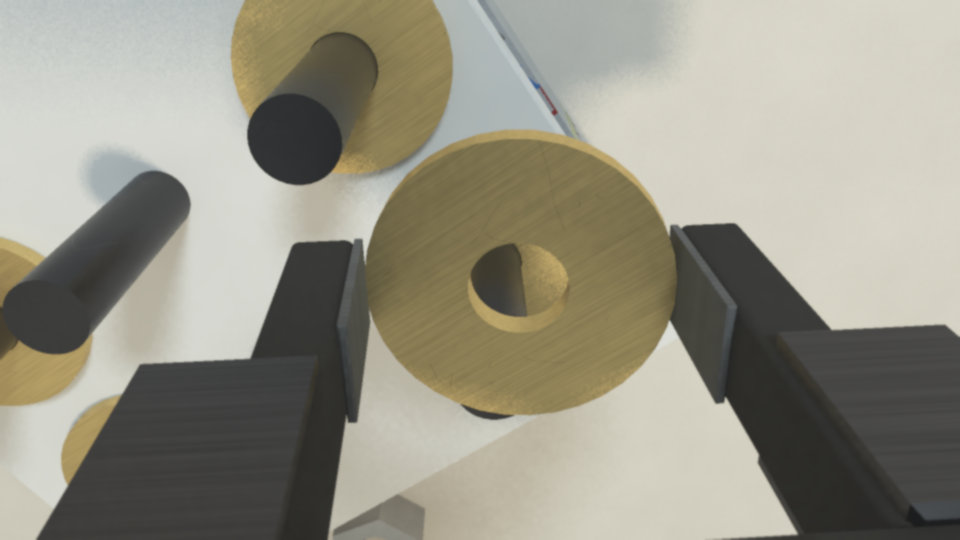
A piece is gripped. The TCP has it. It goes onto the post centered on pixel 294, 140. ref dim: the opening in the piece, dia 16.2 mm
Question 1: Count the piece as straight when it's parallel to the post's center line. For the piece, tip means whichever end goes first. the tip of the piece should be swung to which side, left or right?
left
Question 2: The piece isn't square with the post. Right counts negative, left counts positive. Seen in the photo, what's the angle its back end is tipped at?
4°
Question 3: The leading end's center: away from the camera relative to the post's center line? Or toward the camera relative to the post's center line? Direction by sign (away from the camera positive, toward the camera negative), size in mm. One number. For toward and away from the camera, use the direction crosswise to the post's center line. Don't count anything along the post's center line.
11.5
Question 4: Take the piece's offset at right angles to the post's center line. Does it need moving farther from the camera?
No.
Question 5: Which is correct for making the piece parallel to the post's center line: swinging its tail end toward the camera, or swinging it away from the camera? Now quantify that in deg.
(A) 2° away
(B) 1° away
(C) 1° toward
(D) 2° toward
D
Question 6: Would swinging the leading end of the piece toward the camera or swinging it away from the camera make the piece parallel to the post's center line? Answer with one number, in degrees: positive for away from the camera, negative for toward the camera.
2
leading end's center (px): [519, 274]
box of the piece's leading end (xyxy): [370, 129, 670, 397]
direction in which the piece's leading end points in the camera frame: [0.07, -0.45, 0.89]
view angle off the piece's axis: 27°
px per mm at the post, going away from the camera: 5.8
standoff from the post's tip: 9.7 mm
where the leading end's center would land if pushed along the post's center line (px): [516, 250]
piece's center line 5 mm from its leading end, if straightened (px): [520, 288]
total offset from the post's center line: 42.0 mm
